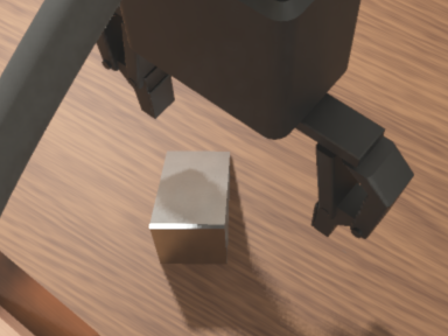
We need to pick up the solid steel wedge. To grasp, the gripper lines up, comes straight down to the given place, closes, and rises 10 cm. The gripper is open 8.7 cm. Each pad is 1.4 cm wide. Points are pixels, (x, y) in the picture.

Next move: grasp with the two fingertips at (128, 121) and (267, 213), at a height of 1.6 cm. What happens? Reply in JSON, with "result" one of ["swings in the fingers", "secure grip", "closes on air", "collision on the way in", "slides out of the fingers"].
{"result": "slides out of the fingers"}
